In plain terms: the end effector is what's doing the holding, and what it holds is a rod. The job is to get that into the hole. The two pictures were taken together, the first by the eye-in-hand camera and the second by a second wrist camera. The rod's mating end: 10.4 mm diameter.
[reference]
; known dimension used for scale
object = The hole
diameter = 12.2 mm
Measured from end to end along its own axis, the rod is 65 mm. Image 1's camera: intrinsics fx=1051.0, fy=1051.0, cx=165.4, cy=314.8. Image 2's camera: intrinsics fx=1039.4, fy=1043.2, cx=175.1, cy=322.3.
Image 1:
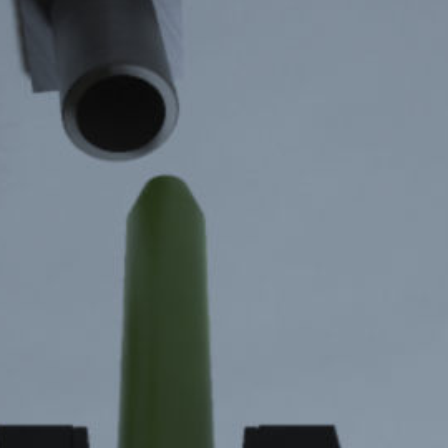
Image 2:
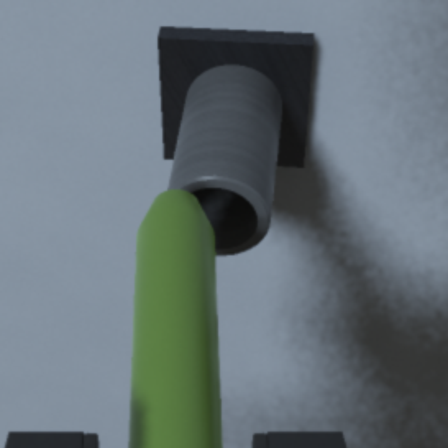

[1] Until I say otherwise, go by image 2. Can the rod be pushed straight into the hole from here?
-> No. Tilt the rod's rear end 7.2° left and 3.3° farther from the camera, pivoting on its tip. Shift the rod 6.0 mm right and 7.6 mm farther from the camera. Then guide it straight in.
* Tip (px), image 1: (165, 193)
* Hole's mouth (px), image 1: (120, 114)
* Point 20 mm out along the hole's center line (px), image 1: (137, 206)
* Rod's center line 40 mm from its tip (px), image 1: (165, 431)
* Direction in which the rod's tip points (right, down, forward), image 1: [0.00, -0.72, 0.69]
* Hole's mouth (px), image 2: (216, 219)
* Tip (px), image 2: (175, 208)
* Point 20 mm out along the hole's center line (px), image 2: (200, 320)
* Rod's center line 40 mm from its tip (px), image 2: (175, 443)
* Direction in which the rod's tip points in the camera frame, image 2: [0.00, -0.72, 0.69]
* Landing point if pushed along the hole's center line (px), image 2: (182, 173)
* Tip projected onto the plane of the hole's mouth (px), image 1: (159, 162)

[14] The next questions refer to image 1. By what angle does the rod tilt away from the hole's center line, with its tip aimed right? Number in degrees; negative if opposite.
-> +7.8

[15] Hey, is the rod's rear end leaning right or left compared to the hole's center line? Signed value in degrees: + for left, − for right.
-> +7.8
